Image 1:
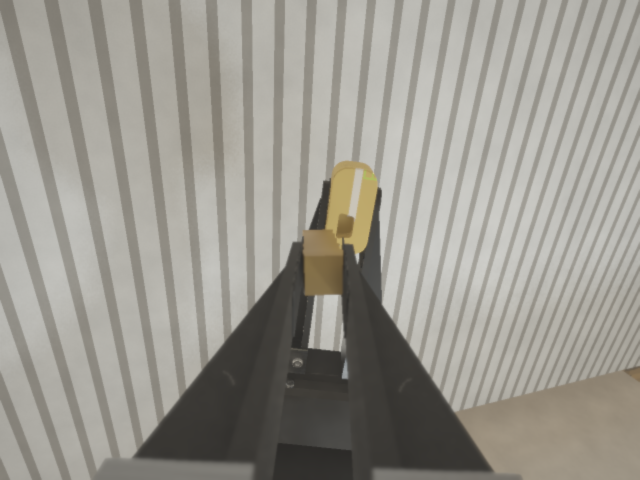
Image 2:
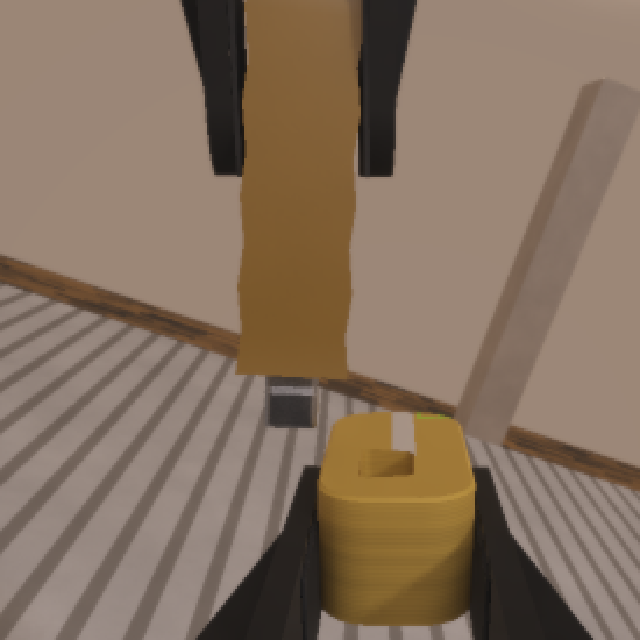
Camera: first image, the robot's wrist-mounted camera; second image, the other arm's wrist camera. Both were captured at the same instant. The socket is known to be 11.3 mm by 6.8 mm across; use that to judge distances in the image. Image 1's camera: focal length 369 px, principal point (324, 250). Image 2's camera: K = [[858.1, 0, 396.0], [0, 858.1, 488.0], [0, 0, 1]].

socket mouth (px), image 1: (345, 226)
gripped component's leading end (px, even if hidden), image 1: (317, 243)
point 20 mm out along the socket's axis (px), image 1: (347, 244)
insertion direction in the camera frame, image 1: [0.01, -0.40, 0.92]
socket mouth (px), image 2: (387, 462)
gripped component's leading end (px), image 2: (290, 424)
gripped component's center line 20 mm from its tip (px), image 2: (296, 245)
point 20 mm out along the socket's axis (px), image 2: (387, 300)
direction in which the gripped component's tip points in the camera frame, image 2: [-0.06, 0.99, 0.16]
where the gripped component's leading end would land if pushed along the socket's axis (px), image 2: (292, 479)
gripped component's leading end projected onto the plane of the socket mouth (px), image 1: (317, 237)
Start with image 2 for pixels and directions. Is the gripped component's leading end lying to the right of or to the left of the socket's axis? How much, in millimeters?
left, 11.5 mm
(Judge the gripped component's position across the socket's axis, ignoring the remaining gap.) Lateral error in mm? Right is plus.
-11.5 mm
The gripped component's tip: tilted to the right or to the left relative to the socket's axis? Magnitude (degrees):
left, 4°
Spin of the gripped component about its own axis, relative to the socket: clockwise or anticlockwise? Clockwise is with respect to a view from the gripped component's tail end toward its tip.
anticlockwise
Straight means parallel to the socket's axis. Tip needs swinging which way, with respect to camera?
Away from the camera.
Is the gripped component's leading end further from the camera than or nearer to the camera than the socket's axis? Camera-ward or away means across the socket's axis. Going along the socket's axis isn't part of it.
nearer
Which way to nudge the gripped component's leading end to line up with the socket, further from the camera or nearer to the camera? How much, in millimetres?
further, 5.5 mm
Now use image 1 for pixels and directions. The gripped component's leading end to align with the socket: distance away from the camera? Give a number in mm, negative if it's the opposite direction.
-4.6
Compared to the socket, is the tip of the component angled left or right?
Left.
